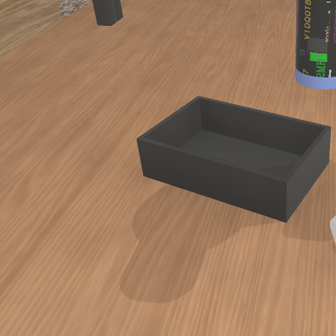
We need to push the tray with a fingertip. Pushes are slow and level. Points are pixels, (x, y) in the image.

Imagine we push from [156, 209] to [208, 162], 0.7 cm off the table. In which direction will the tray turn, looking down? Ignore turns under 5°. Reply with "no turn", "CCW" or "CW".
CW
